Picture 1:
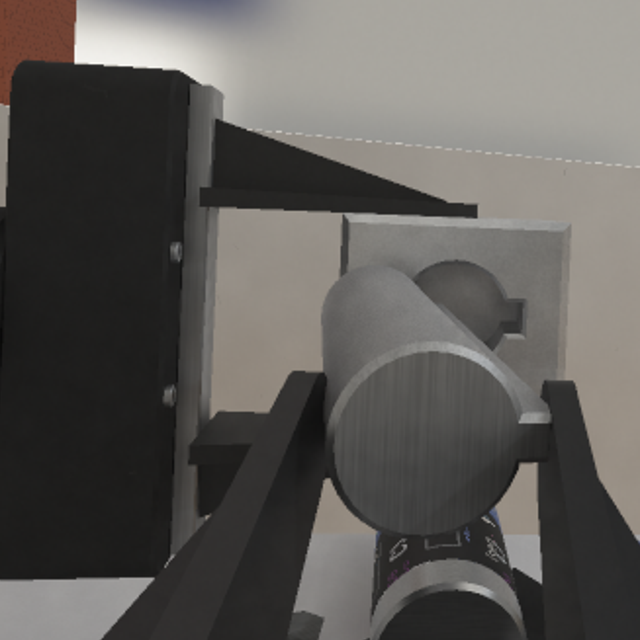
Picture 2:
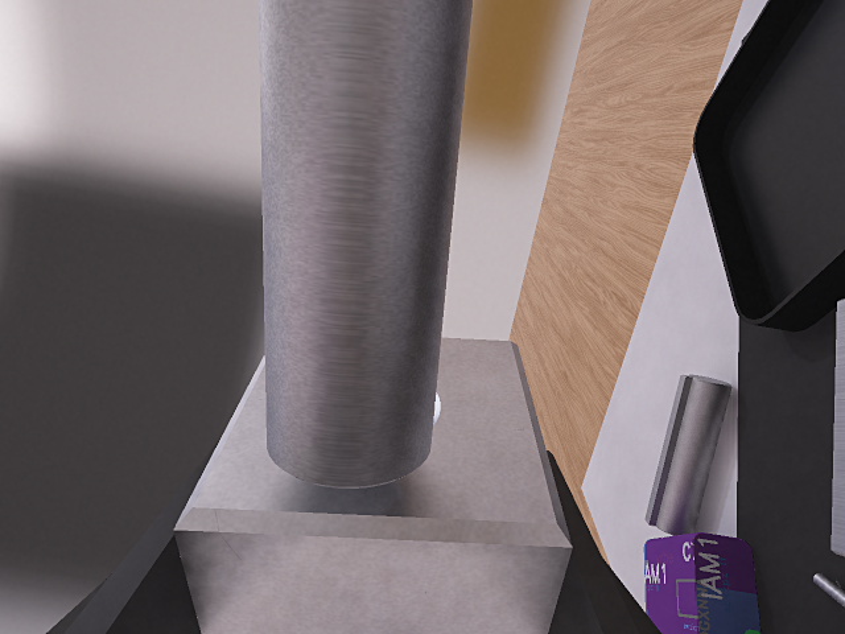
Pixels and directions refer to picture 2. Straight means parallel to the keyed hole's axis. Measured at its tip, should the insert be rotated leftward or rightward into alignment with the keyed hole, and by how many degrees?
Rightward, 2.9°
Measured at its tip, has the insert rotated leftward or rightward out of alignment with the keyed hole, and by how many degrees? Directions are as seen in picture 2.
Leftward, 2.9°
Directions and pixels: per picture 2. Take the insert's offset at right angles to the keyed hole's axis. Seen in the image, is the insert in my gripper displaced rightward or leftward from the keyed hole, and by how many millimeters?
Leftward, 2.7 mm
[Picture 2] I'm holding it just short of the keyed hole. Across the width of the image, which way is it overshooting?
To the left.
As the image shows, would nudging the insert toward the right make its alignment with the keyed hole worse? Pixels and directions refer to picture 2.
No
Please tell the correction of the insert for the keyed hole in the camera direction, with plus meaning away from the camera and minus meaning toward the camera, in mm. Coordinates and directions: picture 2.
+18.5 mm
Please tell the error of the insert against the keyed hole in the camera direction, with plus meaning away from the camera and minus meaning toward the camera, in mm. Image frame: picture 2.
-18.5 mm
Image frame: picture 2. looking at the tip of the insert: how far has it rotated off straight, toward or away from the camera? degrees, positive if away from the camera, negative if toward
-11.1°
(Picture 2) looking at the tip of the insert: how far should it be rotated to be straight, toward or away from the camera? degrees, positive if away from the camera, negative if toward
+11.1°
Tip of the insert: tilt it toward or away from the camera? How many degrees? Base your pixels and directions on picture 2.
Away, 11.1°
